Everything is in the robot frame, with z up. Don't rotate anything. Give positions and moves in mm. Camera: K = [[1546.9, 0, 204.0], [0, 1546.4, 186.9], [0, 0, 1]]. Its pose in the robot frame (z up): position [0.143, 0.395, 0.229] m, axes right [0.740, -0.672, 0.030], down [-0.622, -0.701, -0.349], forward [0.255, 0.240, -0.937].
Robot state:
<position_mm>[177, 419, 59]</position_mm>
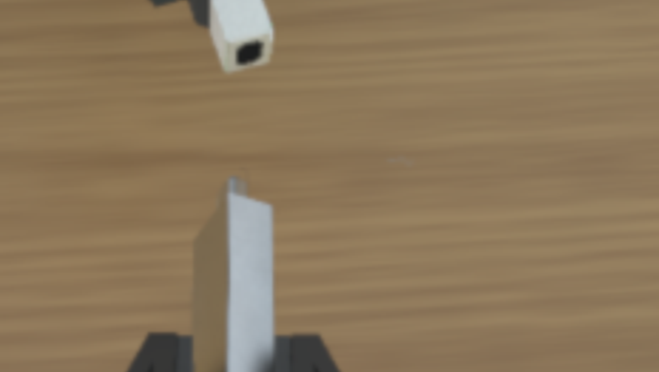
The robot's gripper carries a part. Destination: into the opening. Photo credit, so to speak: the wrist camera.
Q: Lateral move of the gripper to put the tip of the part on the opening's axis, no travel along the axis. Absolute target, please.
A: [184, 416, 61]
